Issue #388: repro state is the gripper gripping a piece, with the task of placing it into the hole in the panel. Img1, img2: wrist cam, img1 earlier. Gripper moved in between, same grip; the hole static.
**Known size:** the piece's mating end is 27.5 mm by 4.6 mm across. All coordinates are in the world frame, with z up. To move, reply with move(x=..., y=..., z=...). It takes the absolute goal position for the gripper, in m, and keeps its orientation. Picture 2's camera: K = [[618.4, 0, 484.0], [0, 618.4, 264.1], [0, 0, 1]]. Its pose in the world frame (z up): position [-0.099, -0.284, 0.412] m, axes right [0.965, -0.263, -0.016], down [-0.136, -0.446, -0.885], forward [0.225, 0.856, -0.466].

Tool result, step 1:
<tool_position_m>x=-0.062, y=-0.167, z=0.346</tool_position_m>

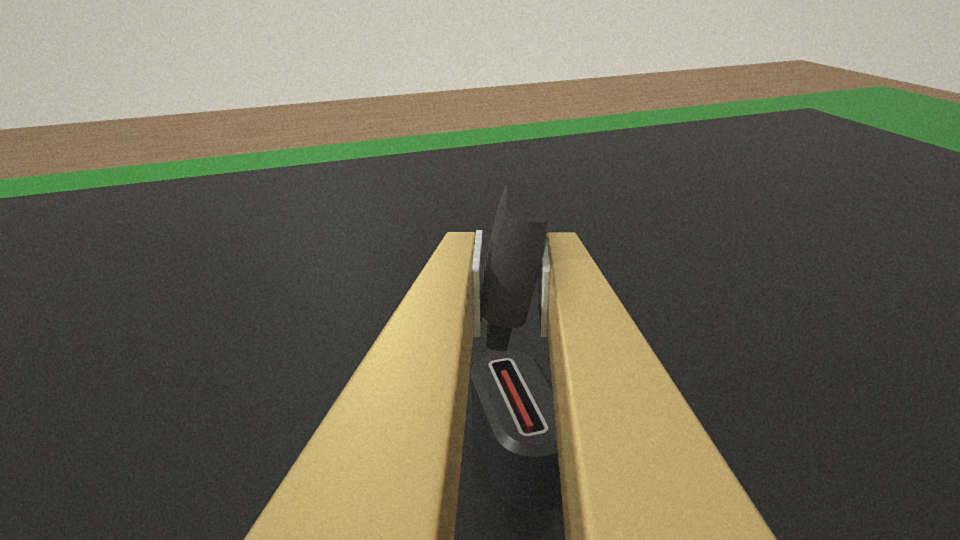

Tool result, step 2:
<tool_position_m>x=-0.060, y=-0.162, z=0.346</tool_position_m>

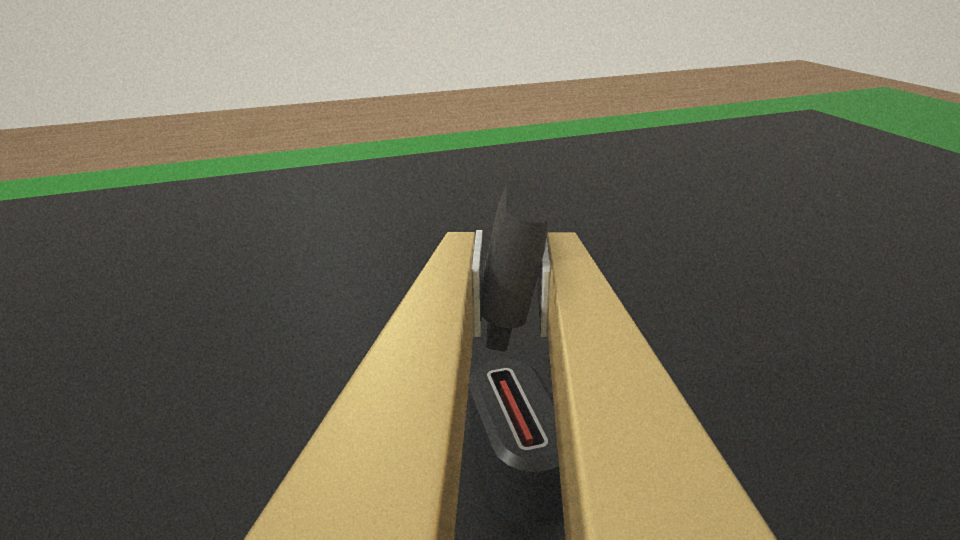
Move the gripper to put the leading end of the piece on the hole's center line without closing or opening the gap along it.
move(x=-0.057, y=-0.168, z=0.346)
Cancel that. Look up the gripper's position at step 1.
x=-0.062, y=-0.167, z=0.346
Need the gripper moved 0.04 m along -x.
move(x=-0.100, y=-0.162, z=0.346)
